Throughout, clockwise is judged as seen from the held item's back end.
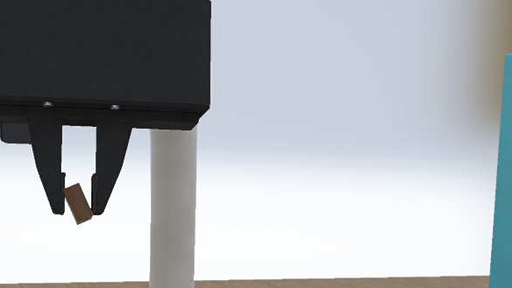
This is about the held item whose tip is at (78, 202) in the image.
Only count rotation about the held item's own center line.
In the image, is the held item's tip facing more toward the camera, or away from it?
Toward
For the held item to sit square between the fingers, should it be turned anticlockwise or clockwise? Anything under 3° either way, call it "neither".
Anticlockwise
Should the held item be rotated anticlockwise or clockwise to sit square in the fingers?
Anticlockwise
